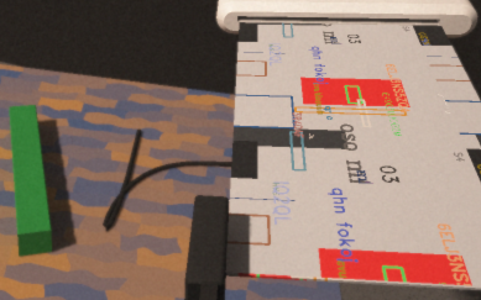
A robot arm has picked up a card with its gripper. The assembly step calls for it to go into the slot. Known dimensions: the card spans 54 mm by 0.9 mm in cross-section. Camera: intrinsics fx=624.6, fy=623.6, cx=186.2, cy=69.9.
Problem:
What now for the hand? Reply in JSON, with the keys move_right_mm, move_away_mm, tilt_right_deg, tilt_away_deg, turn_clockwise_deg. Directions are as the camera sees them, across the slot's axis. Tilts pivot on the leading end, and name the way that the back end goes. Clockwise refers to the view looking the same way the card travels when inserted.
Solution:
{"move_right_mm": -0.1, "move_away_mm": -0.1, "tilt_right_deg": 0, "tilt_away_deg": 0, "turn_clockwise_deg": 0}
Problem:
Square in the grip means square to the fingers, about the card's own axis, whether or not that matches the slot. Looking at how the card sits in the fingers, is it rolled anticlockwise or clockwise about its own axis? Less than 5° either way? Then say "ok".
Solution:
ok
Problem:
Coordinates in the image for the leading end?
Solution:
[338, 25]
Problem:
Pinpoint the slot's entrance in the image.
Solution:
[337, 20]
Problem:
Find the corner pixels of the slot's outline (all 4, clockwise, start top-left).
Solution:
[240, 16], [437, 19], [436, 24], [239, 21]
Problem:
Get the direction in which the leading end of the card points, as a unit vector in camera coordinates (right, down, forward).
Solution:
[0.10, -0.54, 0.84]
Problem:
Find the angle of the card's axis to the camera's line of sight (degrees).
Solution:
29.2
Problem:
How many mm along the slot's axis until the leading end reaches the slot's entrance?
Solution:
2.6 mm
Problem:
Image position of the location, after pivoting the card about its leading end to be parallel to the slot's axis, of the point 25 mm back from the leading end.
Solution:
[349, 74]
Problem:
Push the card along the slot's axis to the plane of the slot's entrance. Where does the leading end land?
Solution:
[337, 20]
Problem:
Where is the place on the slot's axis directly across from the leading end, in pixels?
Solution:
[338, 24]
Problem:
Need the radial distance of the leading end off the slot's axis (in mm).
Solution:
0.2
